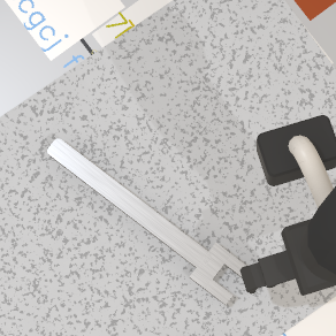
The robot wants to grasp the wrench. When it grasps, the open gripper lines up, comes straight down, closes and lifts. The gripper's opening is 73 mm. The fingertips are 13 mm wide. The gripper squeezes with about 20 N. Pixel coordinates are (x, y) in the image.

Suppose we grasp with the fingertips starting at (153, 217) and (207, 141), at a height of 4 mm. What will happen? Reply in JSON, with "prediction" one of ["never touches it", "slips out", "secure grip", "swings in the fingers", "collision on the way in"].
{"prediction": "collision on the way in"}
